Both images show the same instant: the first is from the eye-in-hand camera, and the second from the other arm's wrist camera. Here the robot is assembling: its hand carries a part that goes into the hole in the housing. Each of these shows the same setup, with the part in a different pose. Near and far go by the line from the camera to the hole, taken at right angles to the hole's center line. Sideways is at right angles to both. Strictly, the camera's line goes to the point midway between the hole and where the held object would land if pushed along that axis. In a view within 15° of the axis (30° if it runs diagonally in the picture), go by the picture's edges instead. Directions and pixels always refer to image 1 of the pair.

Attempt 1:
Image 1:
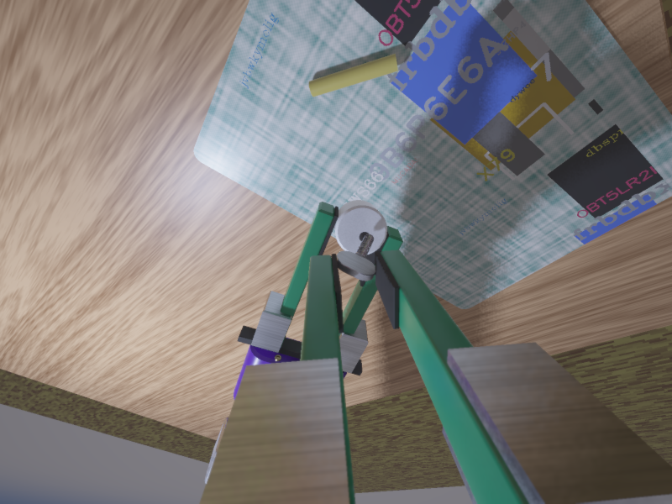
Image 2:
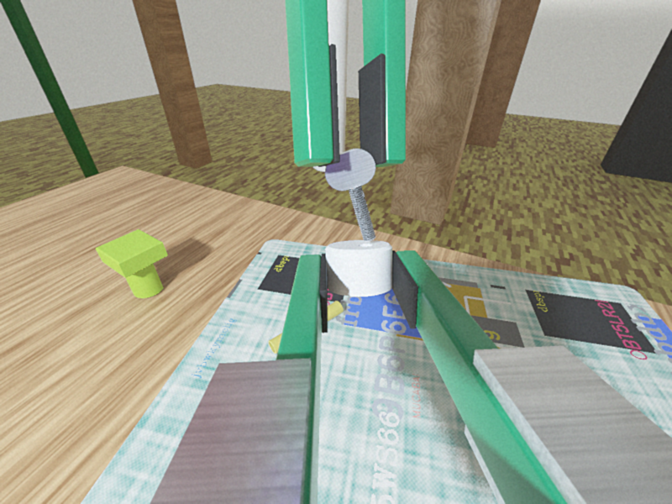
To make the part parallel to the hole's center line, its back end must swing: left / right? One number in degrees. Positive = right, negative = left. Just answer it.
22
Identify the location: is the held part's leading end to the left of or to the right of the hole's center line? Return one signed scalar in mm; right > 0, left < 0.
2.0

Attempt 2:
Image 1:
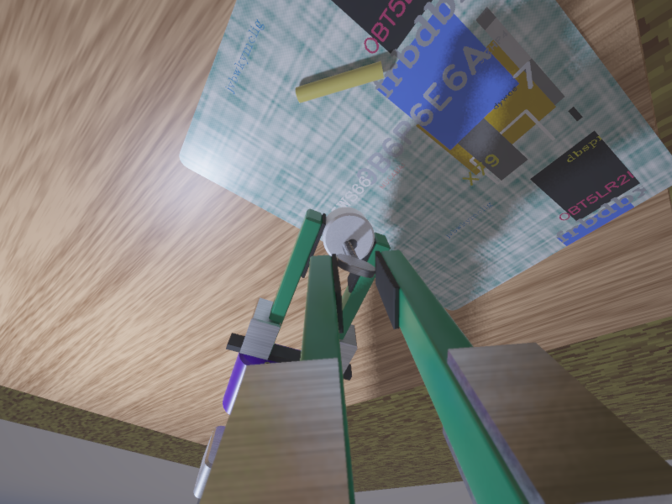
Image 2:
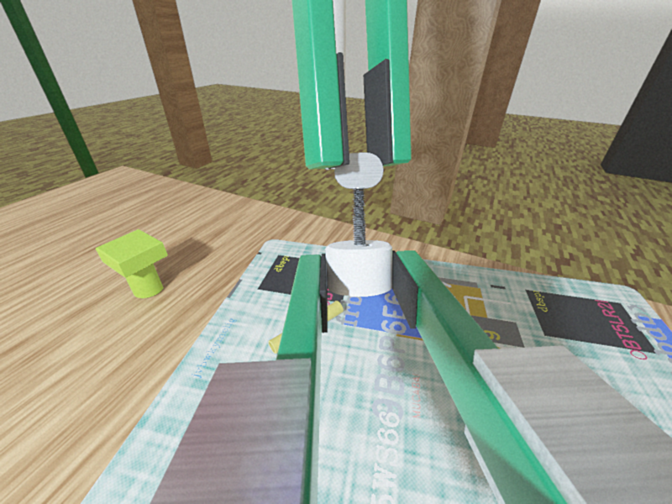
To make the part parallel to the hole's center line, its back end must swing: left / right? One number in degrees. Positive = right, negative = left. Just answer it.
-1
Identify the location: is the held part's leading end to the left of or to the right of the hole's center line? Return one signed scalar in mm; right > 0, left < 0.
-3.2

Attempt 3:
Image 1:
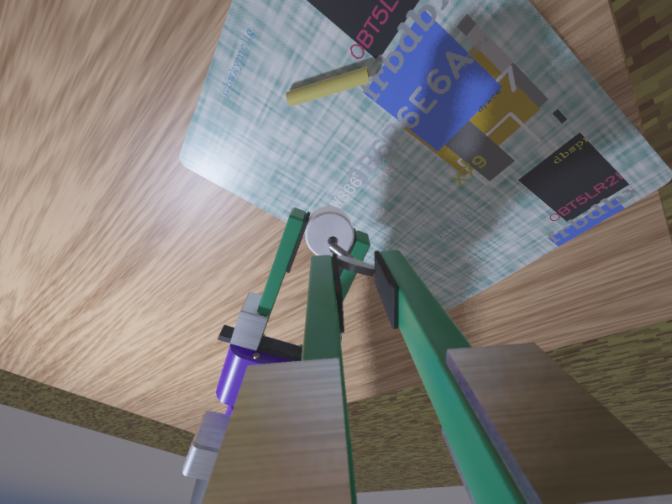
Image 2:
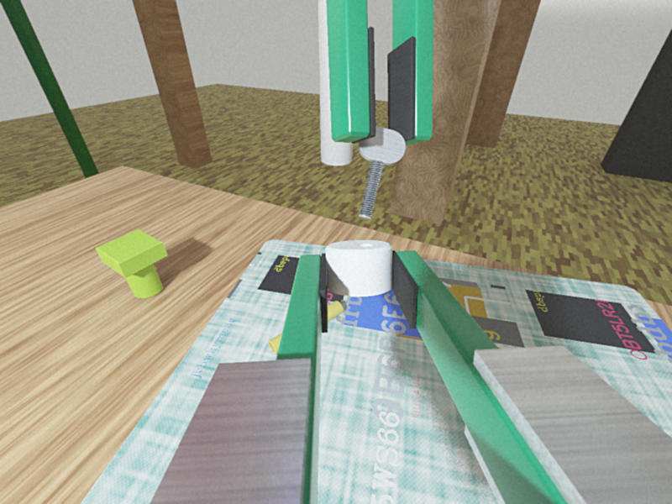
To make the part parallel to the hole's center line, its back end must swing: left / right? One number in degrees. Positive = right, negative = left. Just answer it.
-17
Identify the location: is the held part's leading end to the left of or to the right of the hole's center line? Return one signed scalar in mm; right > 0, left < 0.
-0.1

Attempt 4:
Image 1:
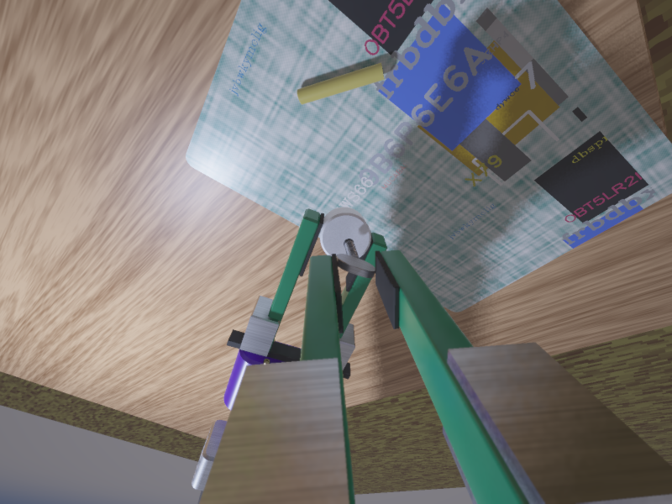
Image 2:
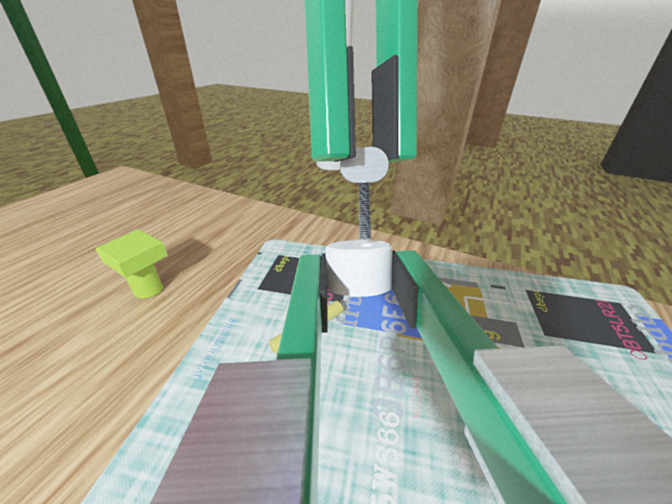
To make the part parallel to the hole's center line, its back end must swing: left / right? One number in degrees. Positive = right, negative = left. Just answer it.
0
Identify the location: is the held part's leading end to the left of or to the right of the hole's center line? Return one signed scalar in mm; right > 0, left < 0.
0.1

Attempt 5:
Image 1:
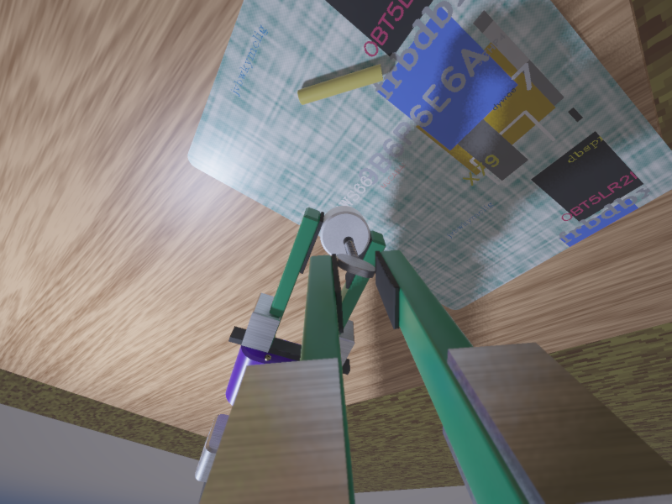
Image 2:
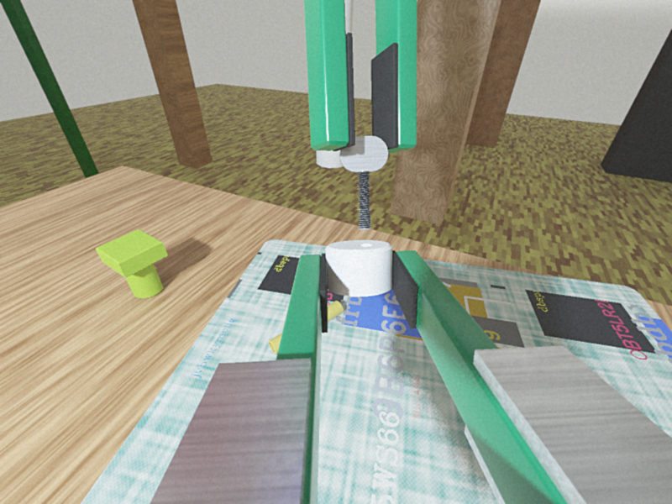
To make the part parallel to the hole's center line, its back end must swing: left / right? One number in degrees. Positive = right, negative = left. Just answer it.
0
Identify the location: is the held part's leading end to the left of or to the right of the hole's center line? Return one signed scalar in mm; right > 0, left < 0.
0.0

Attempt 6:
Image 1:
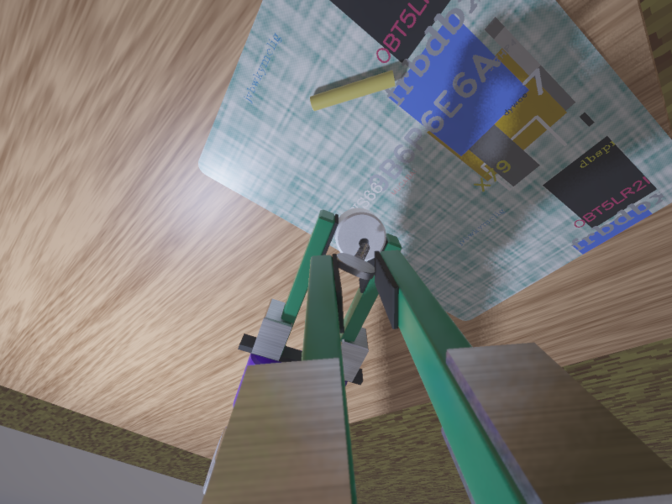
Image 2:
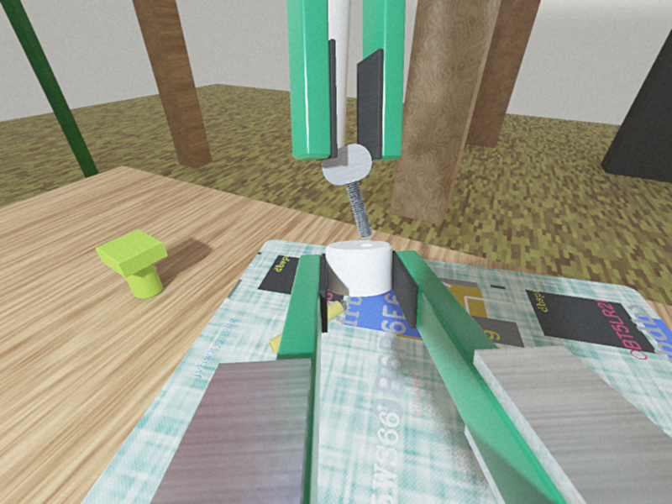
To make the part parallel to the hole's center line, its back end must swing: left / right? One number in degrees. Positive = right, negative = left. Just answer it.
15
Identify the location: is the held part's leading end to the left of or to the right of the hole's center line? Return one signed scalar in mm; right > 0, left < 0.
-0.7
